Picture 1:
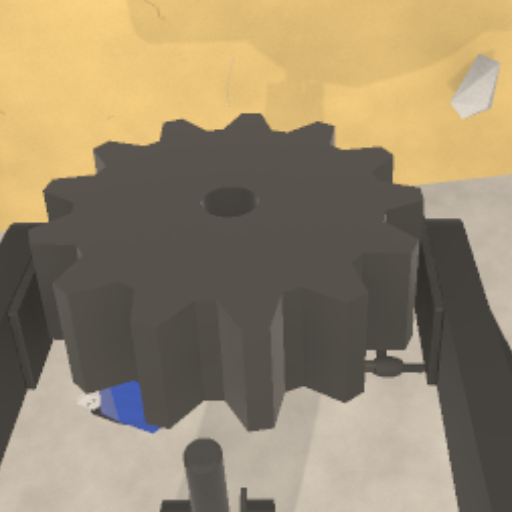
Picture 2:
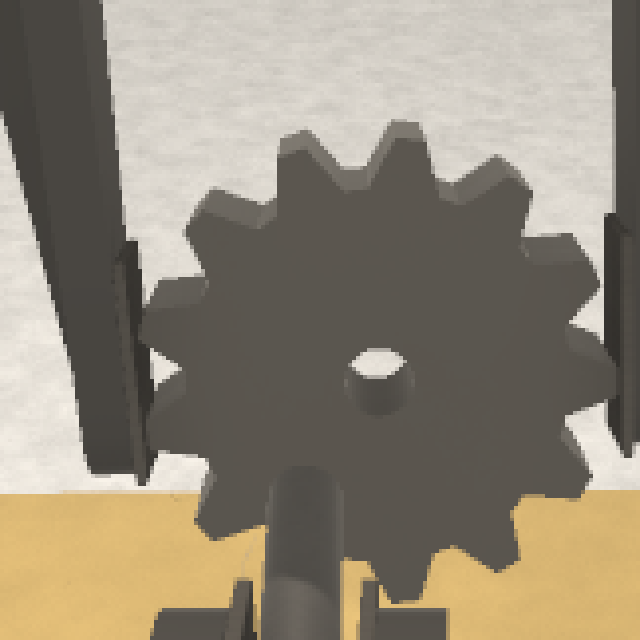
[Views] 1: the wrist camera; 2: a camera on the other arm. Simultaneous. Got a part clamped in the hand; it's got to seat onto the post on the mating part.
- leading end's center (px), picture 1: (236, 294)
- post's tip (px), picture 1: (202, 452)
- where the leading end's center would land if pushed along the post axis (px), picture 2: (387, 544)
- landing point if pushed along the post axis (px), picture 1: (246, 421)
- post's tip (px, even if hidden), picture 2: (305, 493)
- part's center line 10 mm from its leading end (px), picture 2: (377, 357)
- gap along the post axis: 30.8 mm
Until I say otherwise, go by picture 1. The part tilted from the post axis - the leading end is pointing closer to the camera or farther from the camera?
closer
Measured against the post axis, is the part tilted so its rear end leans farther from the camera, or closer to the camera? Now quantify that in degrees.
farther, 11°
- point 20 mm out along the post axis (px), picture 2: (308, 385)
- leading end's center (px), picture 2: (379, 382)
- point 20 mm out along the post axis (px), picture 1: (190, 376)
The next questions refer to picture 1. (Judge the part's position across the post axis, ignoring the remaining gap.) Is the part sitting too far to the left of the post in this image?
No
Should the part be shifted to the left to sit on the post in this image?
Yes
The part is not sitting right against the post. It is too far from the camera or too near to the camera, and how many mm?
Too far from the camera, by 4.3 mm.
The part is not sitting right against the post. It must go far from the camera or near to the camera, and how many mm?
Near to the camera, by 4.3 mm.
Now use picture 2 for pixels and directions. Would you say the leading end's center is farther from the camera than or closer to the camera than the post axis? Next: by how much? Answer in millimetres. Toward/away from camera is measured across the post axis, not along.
farther, 5.1 mm
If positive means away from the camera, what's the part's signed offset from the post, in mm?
+5.1 mm
